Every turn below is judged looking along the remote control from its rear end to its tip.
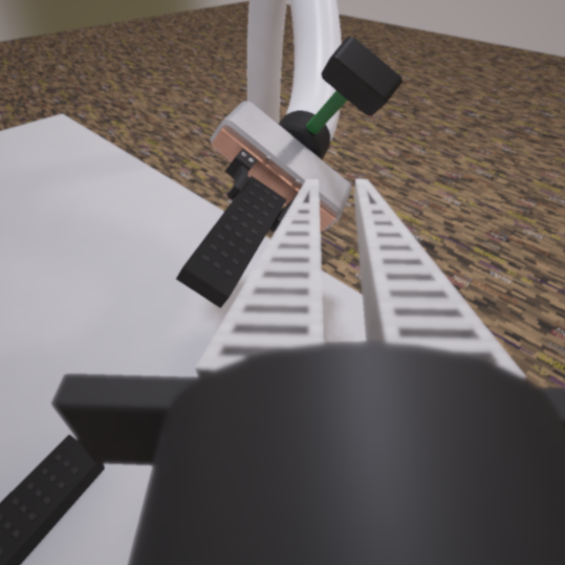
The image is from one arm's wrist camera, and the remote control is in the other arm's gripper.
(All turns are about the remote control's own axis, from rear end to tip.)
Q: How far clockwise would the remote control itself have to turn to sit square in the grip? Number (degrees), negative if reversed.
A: -6

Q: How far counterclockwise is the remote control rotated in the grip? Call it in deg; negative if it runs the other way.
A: -6

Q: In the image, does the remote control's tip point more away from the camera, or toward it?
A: toward
